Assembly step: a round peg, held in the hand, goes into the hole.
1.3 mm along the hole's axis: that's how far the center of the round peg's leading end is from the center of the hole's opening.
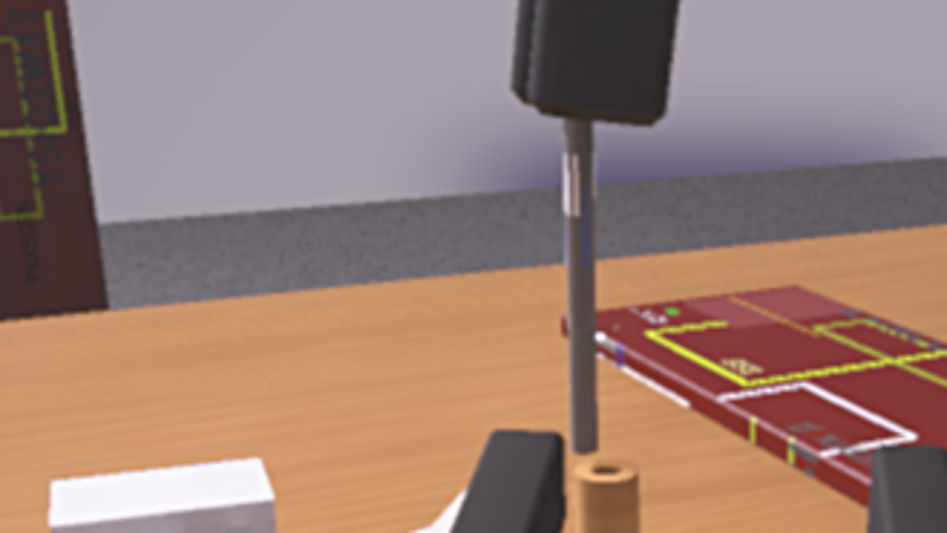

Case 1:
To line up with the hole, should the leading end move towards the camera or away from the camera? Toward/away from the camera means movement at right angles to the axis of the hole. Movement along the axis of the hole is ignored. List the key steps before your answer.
Leading end at [584, 449], hole at [606, 470]
Gap along the axis ≈ 1.3 mm
Pushed straight in, it lands at [584, 457]
Its miss has a component of 13.0 px away from the camera
Scale that way ≈ 2.13 px/mm
Offset = 13.0 / 2.13 = 6.1 mm
Answer: towards
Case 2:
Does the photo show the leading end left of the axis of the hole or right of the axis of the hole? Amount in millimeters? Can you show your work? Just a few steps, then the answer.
Leading end at [584, 449], hole at [606, 470]
Gap along the axis ≈ 1.3 mm
Pushed straight in, it lands at [584, 457]
Its miss has a component of 21.5 px left
Scale that way ≈ 6.36 px/mm
Offset = 21.5 / 6.36 = 3.4 mm
Answer: left, 3.4 mm
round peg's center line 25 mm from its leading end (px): [581, 296]
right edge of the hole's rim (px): [621, 469]
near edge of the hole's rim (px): [606, 475]
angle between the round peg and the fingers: 8°
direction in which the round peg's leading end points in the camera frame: [-0.02, 0.93, 0.38]
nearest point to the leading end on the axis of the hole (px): [606, 462]
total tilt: 1°
